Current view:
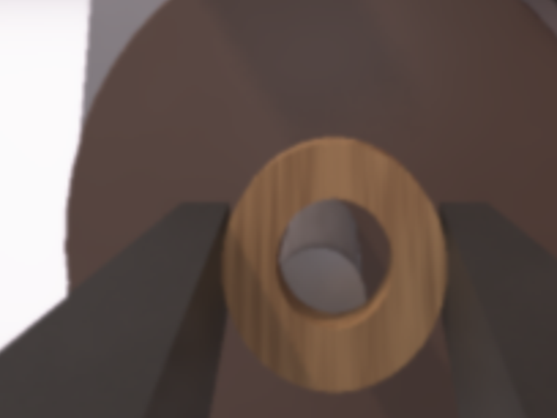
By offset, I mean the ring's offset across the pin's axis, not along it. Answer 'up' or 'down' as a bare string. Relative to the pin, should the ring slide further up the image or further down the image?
down
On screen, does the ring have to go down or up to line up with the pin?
Down
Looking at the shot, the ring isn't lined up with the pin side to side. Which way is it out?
Right
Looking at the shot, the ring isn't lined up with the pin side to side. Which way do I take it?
Left
